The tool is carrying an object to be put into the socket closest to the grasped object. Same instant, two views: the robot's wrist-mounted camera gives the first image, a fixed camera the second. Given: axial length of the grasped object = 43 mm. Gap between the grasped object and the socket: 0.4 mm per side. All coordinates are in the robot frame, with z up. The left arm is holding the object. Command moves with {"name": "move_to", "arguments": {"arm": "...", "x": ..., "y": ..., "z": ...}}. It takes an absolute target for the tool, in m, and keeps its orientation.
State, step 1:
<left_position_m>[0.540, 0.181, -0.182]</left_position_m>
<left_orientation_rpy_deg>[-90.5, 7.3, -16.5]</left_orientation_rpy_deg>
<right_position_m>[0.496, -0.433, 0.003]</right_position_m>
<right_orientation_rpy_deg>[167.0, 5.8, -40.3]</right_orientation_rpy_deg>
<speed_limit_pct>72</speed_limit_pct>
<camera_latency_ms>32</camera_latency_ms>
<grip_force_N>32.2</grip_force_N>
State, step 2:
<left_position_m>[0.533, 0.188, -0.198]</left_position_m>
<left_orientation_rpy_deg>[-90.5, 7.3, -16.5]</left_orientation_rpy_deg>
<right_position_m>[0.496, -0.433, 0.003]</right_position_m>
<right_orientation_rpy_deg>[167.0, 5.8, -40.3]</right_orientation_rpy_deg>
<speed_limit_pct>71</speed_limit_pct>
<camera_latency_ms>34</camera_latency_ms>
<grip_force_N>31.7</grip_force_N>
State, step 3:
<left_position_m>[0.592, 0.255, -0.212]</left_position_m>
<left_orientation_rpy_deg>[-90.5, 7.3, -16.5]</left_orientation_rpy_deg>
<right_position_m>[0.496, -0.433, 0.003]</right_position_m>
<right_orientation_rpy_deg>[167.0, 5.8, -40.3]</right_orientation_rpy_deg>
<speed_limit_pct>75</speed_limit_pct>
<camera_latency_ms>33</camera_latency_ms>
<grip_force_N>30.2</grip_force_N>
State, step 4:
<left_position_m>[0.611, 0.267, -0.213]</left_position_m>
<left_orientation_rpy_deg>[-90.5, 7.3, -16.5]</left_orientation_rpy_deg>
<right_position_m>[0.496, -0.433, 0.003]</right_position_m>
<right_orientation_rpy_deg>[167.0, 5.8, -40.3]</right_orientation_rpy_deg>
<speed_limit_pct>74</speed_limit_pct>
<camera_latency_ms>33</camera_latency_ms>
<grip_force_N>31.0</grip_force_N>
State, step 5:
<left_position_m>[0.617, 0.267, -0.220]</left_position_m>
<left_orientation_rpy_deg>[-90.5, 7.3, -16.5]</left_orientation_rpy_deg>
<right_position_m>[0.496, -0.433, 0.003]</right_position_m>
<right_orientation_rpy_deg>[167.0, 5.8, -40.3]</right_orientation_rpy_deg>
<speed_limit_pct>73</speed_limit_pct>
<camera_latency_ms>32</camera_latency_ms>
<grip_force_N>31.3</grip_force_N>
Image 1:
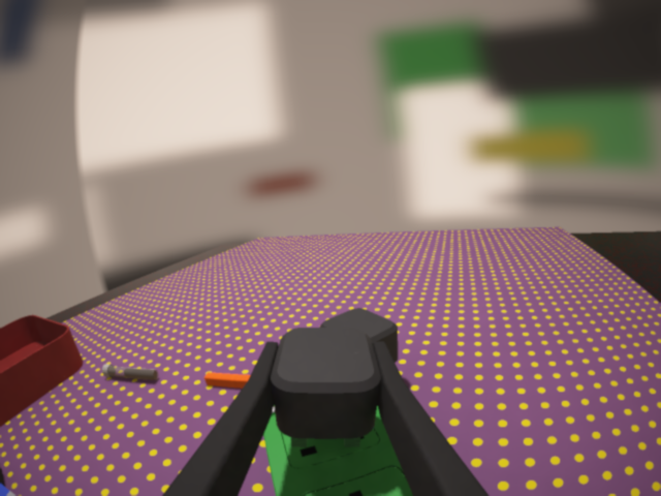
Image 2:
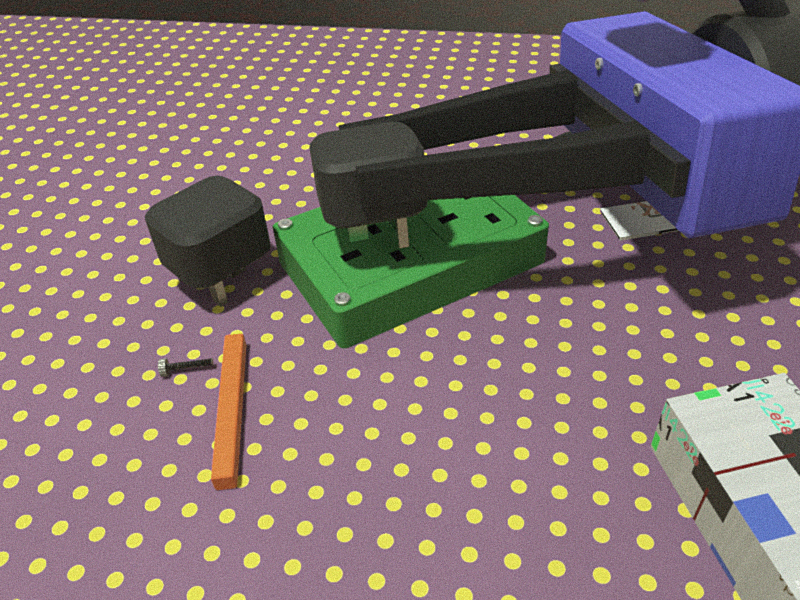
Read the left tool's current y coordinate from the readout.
0.267 m
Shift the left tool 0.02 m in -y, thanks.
{"name": "move_to", "arguments": {"arm": "left", "x": 0.617, "y": 0.247, "z": -0.220}}
